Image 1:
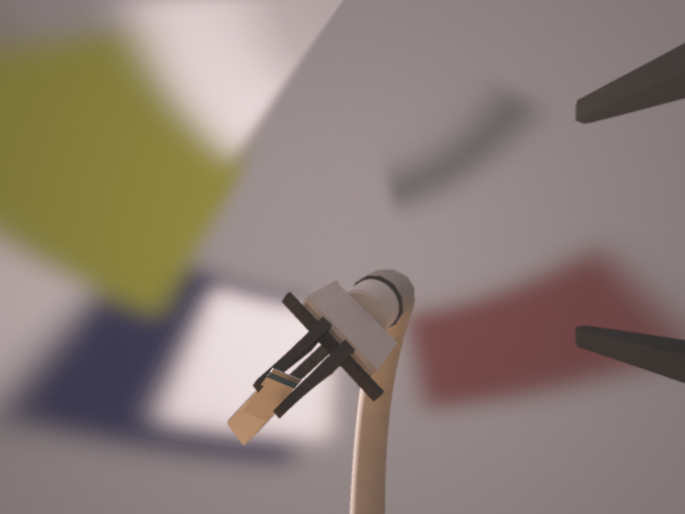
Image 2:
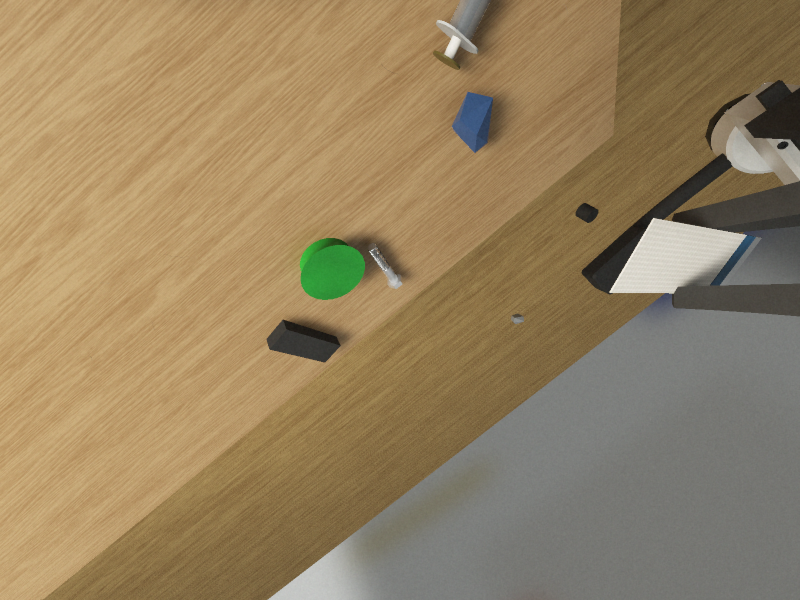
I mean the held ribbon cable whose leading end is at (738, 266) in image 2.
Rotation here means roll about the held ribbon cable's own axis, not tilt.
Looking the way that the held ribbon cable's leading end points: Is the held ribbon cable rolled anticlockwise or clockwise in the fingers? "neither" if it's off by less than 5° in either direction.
Clockwise
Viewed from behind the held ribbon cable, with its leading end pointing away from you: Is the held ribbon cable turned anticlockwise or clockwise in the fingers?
Clockwise
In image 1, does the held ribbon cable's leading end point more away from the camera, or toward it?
Toward
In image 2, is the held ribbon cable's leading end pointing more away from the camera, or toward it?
Away
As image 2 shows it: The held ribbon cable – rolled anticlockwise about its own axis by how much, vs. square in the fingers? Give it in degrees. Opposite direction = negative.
-31
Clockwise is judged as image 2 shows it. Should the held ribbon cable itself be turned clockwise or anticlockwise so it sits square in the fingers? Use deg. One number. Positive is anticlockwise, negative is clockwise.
31
